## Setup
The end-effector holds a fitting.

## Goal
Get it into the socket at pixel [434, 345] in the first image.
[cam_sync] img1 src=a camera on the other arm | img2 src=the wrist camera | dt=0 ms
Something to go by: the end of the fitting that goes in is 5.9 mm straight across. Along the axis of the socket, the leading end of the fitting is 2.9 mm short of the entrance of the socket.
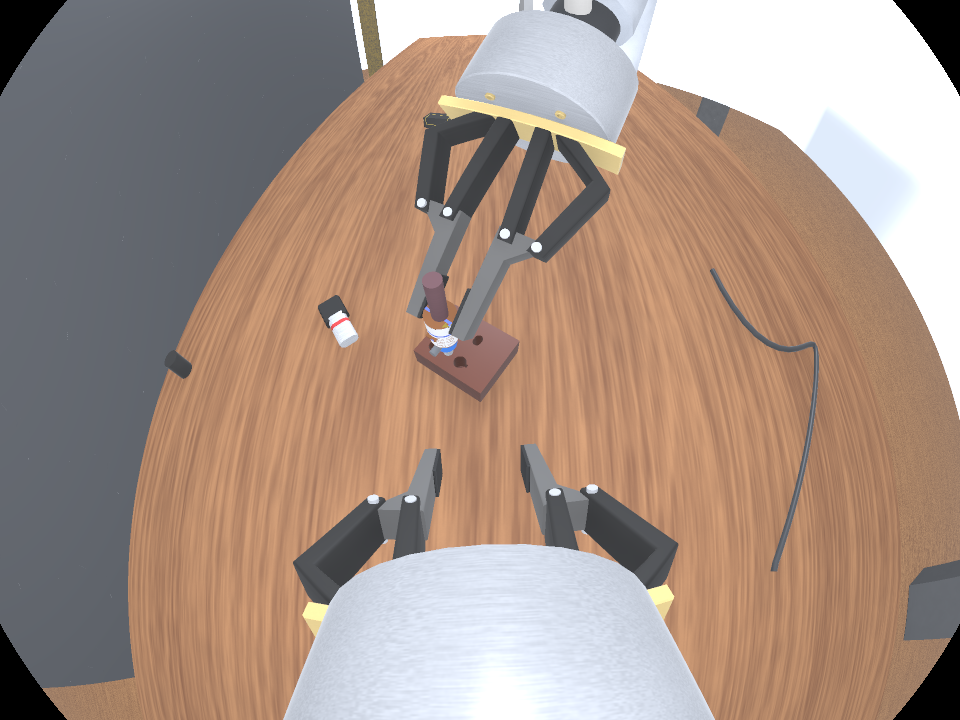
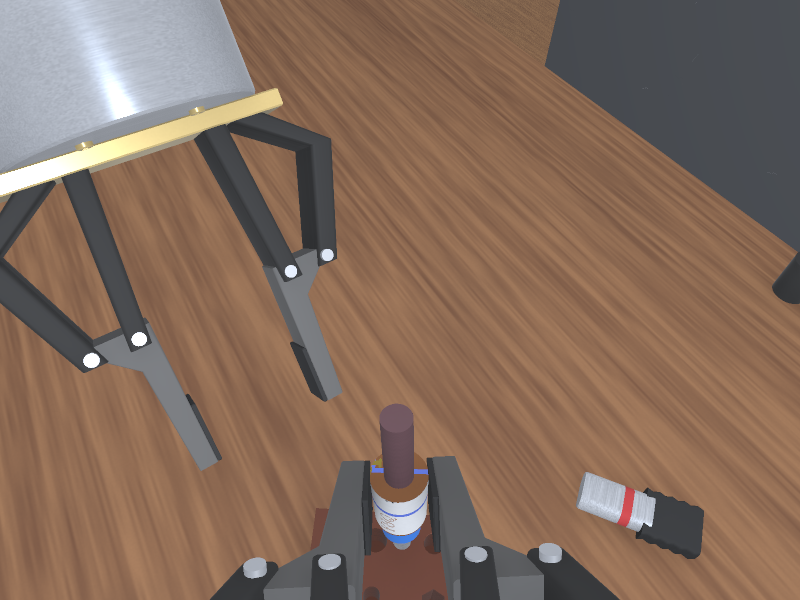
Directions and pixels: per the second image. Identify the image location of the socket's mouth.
(433, 543)
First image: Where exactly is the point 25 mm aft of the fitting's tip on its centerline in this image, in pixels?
(443, 332)
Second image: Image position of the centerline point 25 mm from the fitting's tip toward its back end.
(400, 506)
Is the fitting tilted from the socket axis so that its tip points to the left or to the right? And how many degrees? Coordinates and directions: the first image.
1 degree right
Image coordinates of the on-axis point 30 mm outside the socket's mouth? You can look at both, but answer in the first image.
(427, 317)
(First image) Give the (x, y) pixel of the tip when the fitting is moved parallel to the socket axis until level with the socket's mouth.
(448, 353)
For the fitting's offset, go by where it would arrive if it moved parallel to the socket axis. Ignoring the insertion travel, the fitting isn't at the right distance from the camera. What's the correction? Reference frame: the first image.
Move it farther from the camera.
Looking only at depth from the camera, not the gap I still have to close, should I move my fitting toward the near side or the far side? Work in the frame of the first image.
Toward the far side.
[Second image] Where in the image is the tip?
(402, 541)
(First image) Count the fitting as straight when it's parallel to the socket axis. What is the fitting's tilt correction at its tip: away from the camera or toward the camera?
The tip needs 6° toward the camera.
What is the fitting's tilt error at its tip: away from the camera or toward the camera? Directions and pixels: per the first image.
The tip is off by 6° away from the camera.
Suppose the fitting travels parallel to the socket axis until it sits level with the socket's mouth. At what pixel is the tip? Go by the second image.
(401, 543)
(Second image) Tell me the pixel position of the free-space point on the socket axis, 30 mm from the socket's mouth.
(441, 511)
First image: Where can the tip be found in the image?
(448, 351)
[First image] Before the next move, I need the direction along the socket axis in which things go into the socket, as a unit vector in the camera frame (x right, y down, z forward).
[0.01, 0.47, 0.88]
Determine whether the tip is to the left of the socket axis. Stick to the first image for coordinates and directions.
no
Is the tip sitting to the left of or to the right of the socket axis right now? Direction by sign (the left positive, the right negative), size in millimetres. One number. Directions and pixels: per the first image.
-7.7
